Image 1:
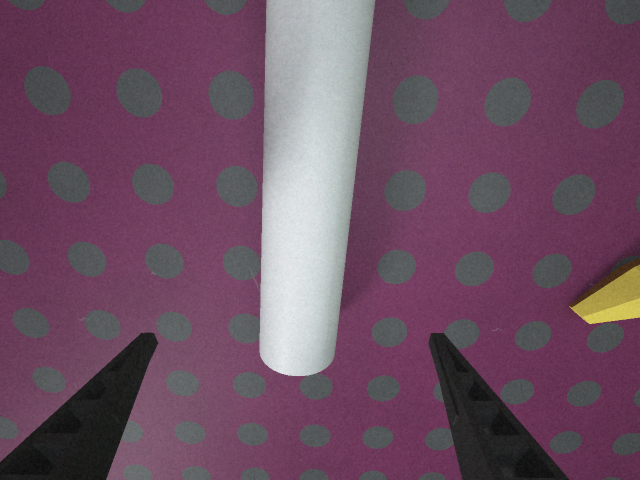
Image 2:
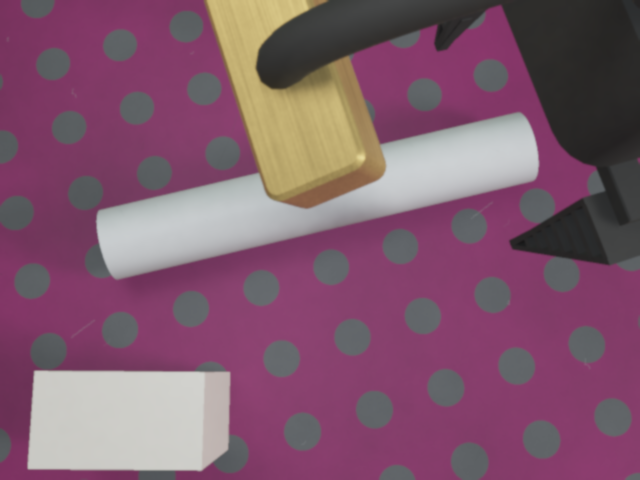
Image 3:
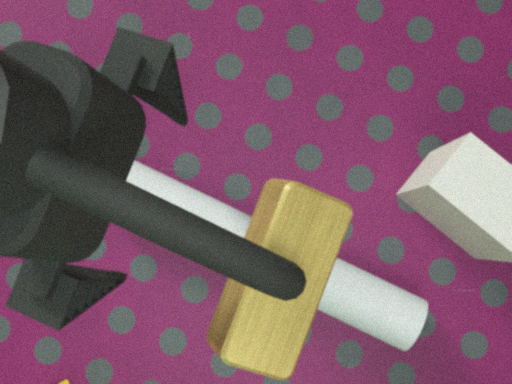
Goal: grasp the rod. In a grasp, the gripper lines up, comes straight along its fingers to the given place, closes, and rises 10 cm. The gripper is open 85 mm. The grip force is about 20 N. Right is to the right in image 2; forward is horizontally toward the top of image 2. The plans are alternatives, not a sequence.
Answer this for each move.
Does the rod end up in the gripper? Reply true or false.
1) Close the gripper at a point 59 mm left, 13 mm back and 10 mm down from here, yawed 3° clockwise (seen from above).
false
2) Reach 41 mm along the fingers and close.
true
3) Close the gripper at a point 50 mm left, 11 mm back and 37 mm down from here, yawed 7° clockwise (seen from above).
true
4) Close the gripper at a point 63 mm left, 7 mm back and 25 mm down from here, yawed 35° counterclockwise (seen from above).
false
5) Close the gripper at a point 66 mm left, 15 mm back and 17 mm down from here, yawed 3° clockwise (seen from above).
false
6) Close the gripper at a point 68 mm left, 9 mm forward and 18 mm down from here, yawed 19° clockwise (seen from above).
false
